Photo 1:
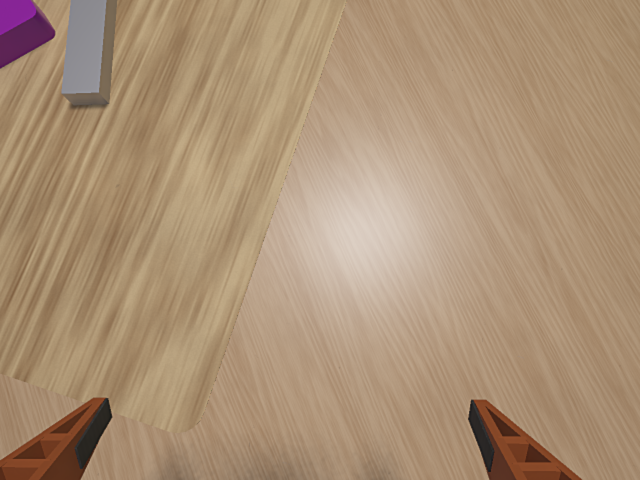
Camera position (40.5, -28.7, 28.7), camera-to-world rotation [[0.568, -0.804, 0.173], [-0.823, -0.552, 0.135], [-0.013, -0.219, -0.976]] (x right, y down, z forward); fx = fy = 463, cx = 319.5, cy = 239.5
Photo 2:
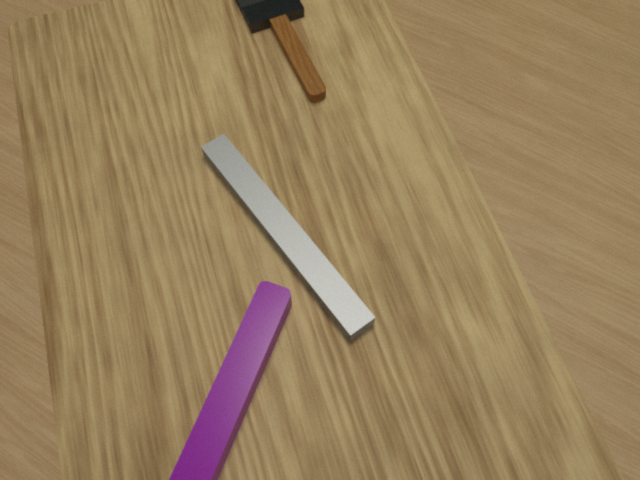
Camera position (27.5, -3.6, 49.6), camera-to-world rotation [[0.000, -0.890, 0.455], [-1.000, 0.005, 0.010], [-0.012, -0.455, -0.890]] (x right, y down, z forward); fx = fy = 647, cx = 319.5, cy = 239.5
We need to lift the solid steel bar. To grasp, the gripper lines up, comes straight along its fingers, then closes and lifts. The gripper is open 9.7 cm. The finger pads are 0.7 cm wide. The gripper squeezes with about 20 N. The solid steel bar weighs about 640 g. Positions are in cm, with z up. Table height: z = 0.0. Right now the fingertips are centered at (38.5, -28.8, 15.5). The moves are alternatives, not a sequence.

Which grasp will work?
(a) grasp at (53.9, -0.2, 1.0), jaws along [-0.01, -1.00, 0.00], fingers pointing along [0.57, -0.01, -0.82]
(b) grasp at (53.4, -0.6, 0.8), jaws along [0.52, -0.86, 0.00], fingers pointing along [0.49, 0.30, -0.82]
(b)

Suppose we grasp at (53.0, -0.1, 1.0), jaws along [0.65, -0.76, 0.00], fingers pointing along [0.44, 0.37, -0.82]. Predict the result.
It's held firmly, and lifts cleanly.

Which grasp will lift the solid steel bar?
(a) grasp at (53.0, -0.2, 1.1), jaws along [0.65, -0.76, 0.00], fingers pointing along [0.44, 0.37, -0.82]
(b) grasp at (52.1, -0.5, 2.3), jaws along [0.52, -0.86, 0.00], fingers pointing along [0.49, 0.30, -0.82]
(a)

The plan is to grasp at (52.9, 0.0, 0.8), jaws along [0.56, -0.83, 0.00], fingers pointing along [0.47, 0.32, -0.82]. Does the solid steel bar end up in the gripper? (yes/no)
yes

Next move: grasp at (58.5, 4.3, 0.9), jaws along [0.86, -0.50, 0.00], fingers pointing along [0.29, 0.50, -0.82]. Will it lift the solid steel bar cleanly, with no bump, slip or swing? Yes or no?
No

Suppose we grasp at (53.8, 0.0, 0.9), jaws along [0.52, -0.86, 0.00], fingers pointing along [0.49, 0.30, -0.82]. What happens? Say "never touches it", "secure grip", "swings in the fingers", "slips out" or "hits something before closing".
secure grip

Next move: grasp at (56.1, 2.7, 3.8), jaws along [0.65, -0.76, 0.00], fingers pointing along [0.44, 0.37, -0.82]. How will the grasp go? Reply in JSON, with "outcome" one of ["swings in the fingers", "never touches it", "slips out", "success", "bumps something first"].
{"outcome": "never touches it"}
